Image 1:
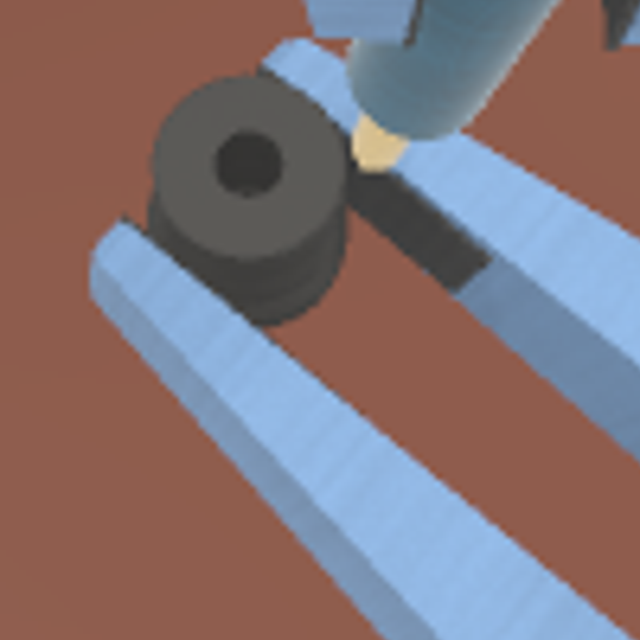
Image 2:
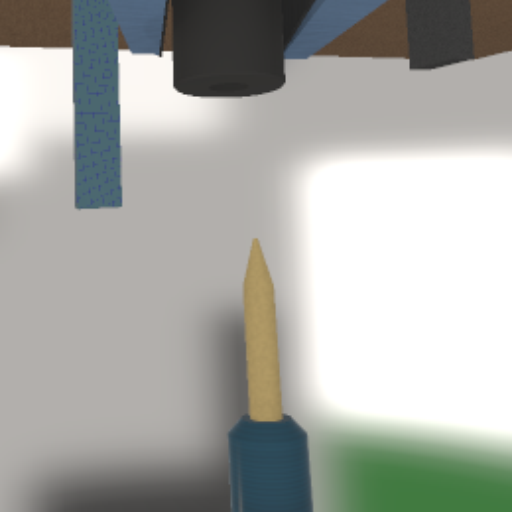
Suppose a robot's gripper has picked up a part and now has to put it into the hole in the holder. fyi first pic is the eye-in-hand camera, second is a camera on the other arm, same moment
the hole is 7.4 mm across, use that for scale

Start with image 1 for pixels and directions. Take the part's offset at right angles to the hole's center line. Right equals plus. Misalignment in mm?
11.2 mm
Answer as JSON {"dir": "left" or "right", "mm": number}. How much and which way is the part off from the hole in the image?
{"dir": "right", "mm": 11.2}
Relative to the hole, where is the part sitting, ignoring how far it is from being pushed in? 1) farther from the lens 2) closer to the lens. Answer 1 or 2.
2
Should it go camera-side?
No.
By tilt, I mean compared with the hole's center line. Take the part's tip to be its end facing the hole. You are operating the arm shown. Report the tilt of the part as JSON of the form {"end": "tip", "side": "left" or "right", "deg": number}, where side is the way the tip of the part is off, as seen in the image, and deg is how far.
{"end": "tip", "side": "left", "deg": 5}
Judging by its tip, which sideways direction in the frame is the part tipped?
Left
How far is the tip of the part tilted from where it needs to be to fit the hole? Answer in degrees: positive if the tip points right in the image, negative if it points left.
-5°
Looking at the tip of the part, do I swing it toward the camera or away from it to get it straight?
Toward
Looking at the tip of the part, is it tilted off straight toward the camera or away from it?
Away
